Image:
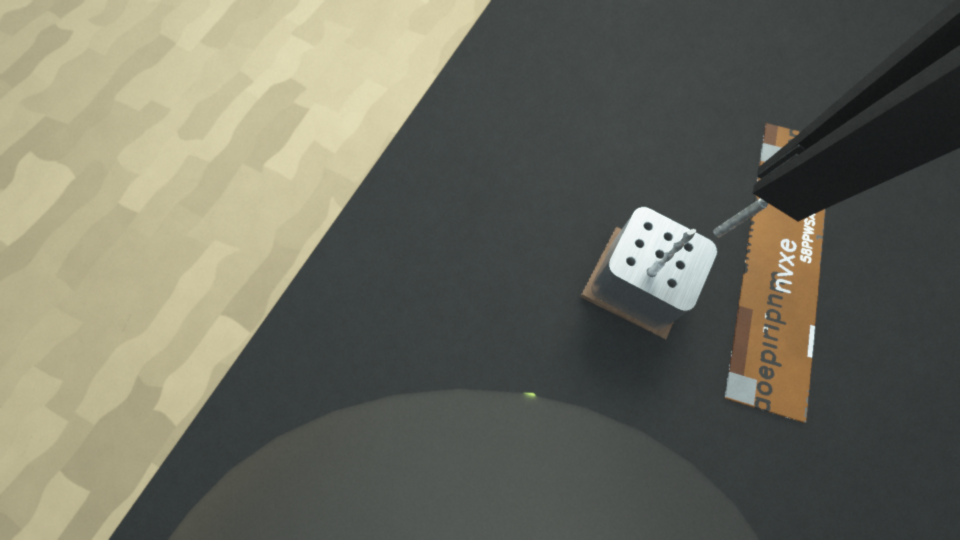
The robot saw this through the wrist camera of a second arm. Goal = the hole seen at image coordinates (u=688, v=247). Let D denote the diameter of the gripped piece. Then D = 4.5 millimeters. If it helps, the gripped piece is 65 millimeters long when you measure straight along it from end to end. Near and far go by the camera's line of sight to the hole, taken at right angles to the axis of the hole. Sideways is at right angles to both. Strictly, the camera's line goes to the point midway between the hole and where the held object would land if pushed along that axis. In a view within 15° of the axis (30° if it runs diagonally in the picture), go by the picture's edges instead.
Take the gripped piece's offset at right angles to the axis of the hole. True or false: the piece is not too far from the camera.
True
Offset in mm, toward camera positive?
9.8 mm
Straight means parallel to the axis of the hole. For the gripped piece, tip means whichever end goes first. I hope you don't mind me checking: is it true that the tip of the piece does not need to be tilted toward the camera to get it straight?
Yes
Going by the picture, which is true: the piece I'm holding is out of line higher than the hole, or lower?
lower
